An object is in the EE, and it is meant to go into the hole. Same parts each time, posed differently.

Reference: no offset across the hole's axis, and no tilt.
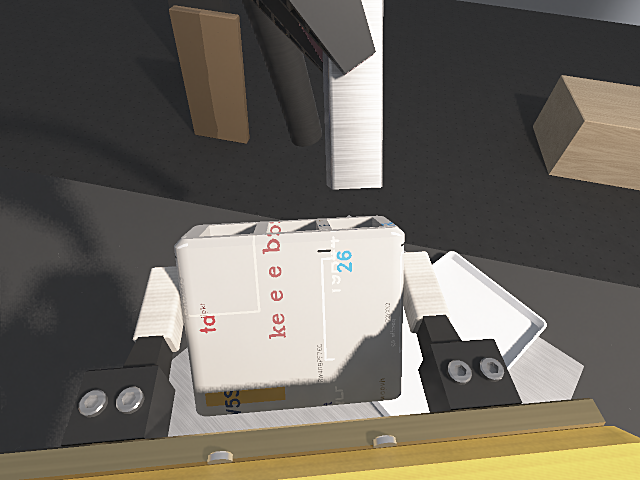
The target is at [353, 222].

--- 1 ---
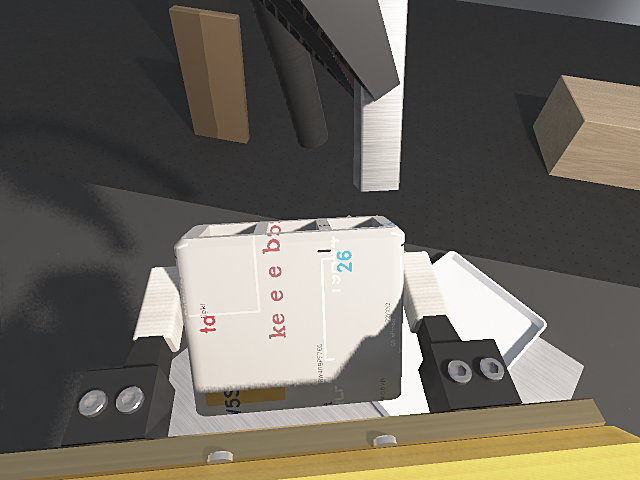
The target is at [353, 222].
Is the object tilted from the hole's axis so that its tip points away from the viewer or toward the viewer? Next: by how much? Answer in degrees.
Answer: away, 7°

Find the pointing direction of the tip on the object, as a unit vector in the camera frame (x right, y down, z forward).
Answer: [0.03, 0.93, 0.36]
